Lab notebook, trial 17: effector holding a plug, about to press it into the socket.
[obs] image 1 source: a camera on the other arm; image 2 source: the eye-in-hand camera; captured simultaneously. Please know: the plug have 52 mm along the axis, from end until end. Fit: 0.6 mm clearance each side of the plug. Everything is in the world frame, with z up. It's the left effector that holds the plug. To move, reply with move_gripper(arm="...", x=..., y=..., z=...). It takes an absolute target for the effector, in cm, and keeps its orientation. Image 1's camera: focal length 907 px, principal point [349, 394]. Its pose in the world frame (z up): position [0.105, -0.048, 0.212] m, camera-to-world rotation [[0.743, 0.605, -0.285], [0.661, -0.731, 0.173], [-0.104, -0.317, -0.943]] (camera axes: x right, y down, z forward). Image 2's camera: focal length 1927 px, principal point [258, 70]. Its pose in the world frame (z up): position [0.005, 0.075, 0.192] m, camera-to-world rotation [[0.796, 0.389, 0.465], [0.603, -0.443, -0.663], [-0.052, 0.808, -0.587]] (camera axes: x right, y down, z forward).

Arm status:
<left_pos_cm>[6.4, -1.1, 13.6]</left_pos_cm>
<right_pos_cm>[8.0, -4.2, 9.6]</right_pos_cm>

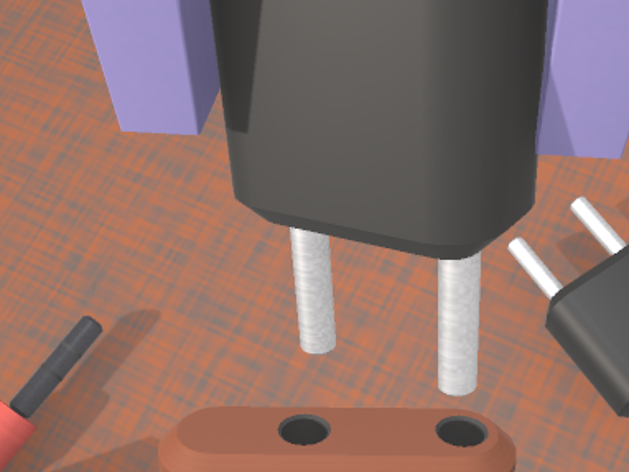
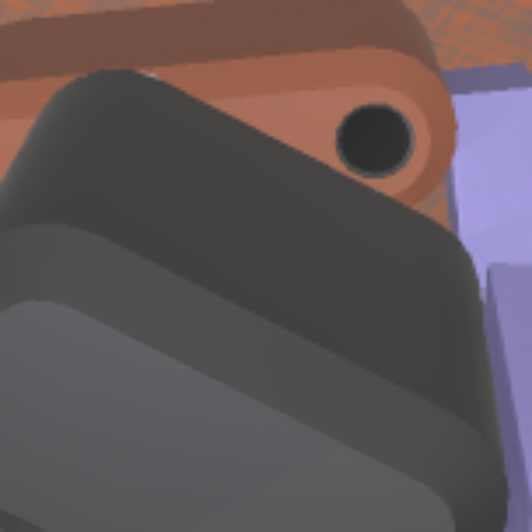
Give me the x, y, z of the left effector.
[6.4, -1.1, 13.6]
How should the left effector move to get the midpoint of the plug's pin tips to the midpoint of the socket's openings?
move_gripper(arm="left", x=6.8, y=-1.6, z=13.1)
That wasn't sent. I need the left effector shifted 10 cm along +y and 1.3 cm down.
move_gripper(arm="left", x=6.4, y=8.9, z=12.3)
